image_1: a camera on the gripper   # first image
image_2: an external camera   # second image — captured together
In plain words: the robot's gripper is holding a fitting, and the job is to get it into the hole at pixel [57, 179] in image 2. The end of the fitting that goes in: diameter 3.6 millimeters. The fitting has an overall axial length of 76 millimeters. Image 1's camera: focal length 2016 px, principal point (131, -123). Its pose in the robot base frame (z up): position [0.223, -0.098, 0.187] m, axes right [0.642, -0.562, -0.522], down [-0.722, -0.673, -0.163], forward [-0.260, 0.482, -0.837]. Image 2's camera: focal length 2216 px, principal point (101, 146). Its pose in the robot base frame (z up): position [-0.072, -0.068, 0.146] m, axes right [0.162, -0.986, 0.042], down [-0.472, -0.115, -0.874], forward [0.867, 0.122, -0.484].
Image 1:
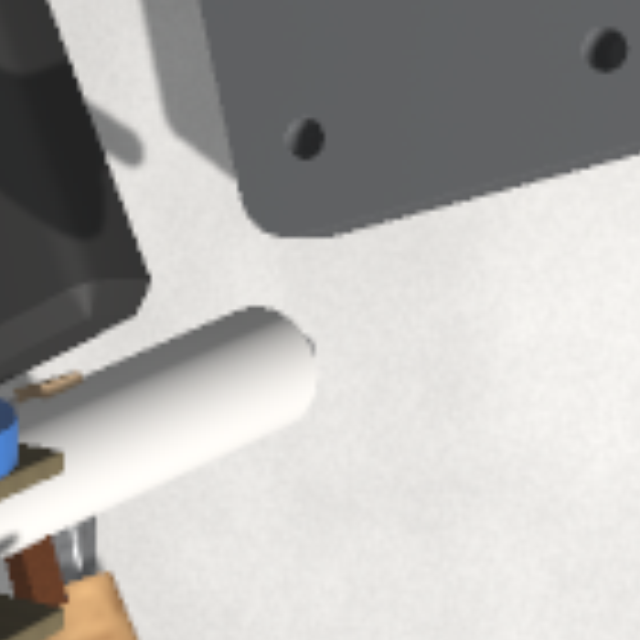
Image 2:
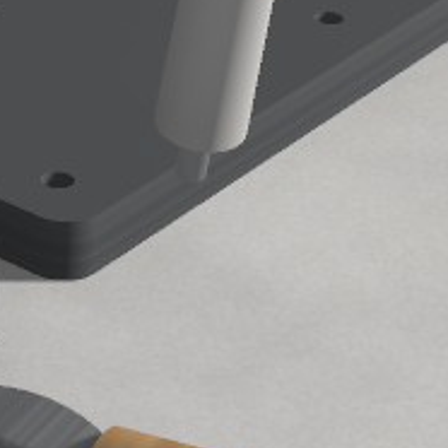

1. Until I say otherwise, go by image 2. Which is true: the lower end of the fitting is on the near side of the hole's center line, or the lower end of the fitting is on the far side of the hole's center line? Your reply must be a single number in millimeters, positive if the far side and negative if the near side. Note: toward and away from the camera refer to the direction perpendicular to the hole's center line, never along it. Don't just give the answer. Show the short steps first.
Image 2: tip at (190, 174), hole at (57, 179)
Image 1: tip at (299, 351), hole at (305, 138)
Let g be the gap along the axis, d the offset away from image 2's camera, and s the offset to the right in image 2
s ≈ 15.9 mm
In image 2 it looks 1.3 mm out along the axis: 0.87 g + 0.5 d - 0.02 s = 1.3
In image 1 it looks 19.3 mm across the axis (down is positive): -0.84 d + 0.55 s = 19.3
Solving: g = 9.1 mm, d = -12.6 mm
Answer: -12.6
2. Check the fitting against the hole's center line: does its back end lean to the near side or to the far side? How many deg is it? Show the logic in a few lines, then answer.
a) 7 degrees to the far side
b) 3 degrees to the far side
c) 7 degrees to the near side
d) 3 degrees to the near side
If it were straight, the fitting would be seen about 61° from end-on
It's seen about 54° from end-on
Its back end leans 61 - 54 = 7° to the near side, so its tip points to the far side
Answer: c
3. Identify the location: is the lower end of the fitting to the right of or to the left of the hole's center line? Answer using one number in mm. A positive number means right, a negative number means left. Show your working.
Tip at (190, 174), hole at (57, 179)
Gap along the axis ≈ 9.0 mm
Pushed straight in, it lands at (185, 239)
Its miss has a component of 130.6 px right
Scale that way ≈ 8.21 px/mm
Offset = 130.6 / 8.21 = 15.9 mm
Answer: 15.9
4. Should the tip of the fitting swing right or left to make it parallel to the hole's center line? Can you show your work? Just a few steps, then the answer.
Tip at (190, 174)
20 mm back along its center line: (219, 33)
If it were straight, that would be at (200, 20)
The difference has a component of 18.1 px right
At about 8.89 px/mm, that's 18.1 / 8.89 = 2.0 mm
Its back end leans asin(2.0 / 20) = 6° that way, so its tip points left
Answer: right
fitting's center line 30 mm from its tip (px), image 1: (127, 427)
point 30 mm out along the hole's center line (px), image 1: (147, 119)
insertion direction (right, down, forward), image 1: [0.52, 0.16, 0.84]
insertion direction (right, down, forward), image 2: [-0.04, 0.87, 0.48]
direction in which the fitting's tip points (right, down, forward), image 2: [-0.14, 0.80, 0.59]
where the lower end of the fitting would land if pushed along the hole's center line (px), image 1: (341, 348)
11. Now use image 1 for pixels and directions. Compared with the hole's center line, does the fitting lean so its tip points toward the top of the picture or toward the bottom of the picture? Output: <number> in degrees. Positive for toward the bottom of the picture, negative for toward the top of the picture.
-9
